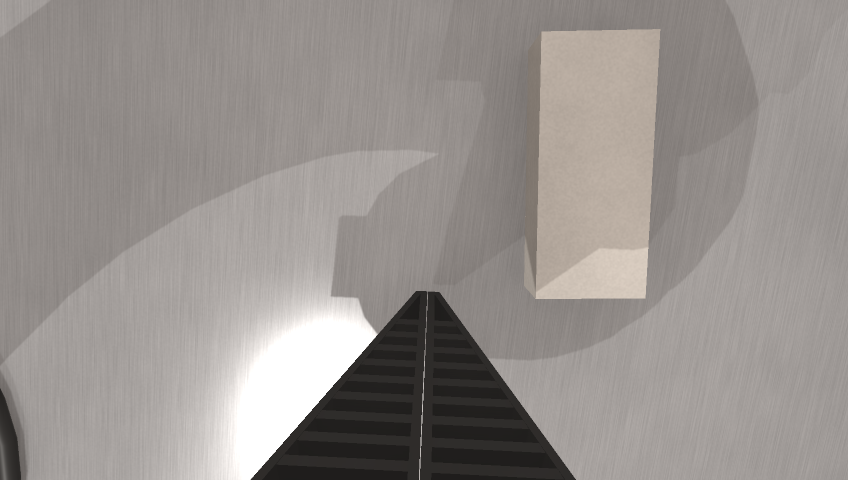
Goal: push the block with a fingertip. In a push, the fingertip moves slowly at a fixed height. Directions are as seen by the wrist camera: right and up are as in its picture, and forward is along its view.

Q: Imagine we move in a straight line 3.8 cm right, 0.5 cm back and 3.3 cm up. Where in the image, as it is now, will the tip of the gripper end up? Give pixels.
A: (568, 186)

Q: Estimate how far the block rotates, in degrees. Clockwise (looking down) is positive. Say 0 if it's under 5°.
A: -9

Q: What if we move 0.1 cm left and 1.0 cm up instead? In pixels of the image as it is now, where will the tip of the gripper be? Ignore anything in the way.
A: (421, 272)

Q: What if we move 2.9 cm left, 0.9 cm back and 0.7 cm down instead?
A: (318, 340)

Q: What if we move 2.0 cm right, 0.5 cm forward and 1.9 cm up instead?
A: (496, 240)
